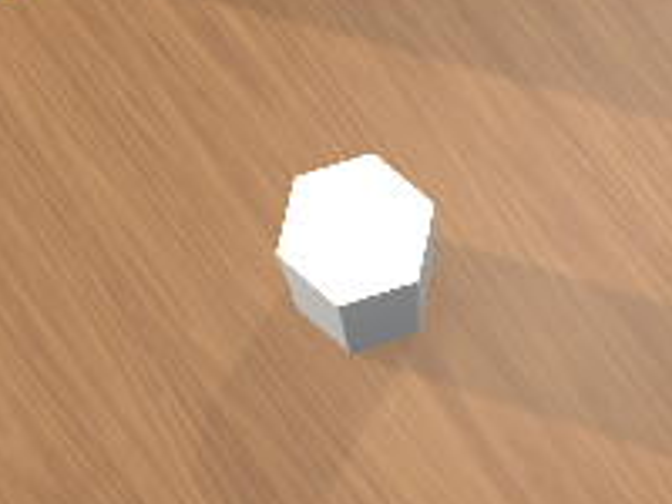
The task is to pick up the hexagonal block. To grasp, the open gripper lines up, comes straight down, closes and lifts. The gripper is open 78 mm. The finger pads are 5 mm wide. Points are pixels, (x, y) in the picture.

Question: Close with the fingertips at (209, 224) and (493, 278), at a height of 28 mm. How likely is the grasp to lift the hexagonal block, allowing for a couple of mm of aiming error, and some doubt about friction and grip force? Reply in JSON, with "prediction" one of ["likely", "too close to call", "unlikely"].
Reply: {"prediction": "likely"}
